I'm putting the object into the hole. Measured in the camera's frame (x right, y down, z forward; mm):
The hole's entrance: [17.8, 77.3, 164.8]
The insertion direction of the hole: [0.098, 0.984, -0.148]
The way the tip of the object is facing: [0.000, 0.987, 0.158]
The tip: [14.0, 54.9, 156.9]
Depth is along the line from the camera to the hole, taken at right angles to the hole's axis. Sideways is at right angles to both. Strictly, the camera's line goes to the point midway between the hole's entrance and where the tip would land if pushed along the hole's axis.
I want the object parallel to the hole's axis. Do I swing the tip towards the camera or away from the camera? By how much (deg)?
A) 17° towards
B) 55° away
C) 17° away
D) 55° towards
A
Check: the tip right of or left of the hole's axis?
Left
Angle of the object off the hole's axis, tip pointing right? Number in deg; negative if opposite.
-7
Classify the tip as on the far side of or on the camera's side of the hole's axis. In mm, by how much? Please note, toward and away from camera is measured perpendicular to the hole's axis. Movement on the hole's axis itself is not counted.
Camera's side, 11.3 mm
